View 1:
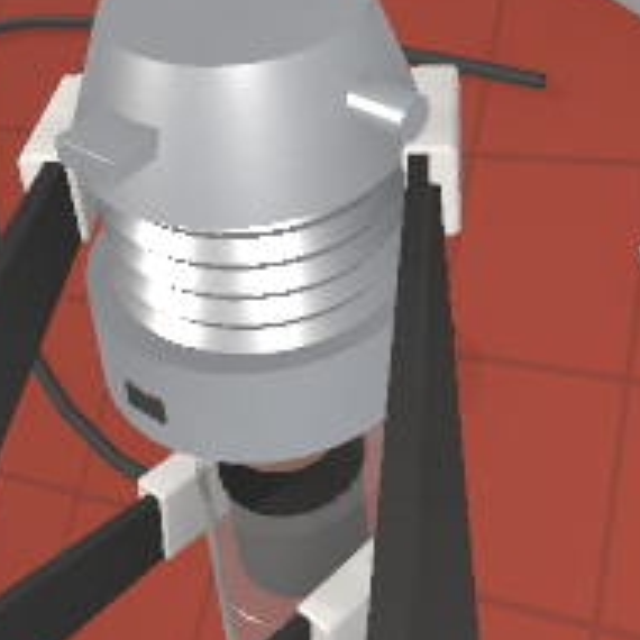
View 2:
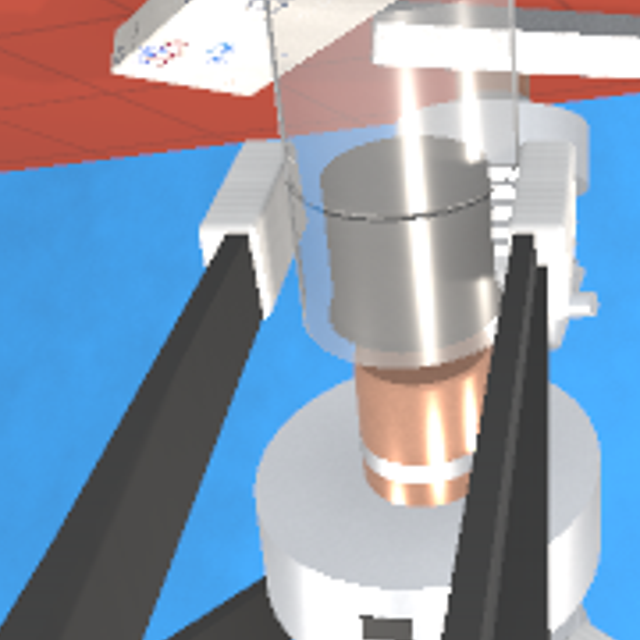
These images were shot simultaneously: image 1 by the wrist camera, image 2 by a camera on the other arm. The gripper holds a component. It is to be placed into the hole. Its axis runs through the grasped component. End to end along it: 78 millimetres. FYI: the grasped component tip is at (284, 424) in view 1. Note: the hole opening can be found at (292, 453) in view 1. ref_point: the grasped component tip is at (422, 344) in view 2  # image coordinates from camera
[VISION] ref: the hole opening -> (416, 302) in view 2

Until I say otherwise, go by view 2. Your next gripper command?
It's lined up and straight, so slide it straight in.
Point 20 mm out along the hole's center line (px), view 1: (280, 362)
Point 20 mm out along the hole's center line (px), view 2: (426, 419)
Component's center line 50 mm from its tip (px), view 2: (441, 610)
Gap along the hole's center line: 7 mm
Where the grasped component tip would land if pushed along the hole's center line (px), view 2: (419, 304)
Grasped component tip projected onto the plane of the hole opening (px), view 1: (288, 454)
